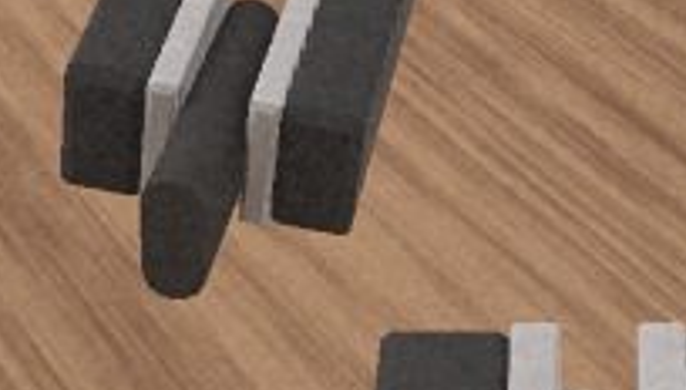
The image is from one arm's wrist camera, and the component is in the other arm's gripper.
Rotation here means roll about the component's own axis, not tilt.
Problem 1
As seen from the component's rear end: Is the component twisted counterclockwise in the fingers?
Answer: no
